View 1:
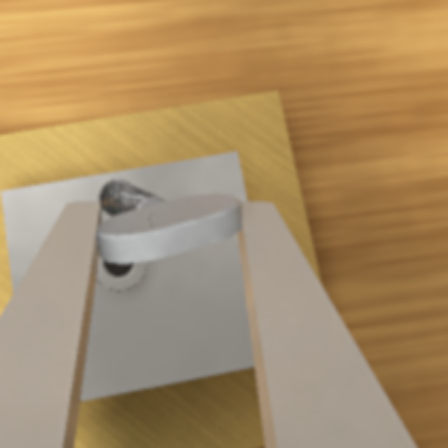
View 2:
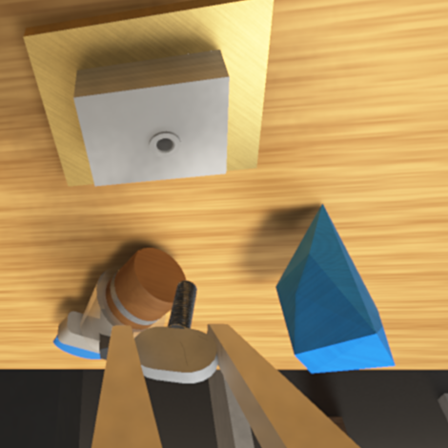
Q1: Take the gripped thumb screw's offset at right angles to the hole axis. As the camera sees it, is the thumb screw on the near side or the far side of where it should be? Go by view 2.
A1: the far side
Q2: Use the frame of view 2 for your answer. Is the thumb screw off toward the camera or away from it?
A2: away
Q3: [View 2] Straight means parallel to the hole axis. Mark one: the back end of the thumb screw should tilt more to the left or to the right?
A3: right
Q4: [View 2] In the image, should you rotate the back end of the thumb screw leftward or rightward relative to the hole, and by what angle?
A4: Rightward, 12°
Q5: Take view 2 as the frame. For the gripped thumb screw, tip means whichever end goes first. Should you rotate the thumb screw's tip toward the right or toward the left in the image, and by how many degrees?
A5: Toward the left, 12°
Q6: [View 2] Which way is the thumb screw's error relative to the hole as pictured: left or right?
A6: Right
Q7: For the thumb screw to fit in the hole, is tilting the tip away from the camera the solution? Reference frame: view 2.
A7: No
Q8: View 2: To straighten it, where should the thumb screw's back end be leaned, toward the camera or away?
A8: It should be leaned away from the camera.
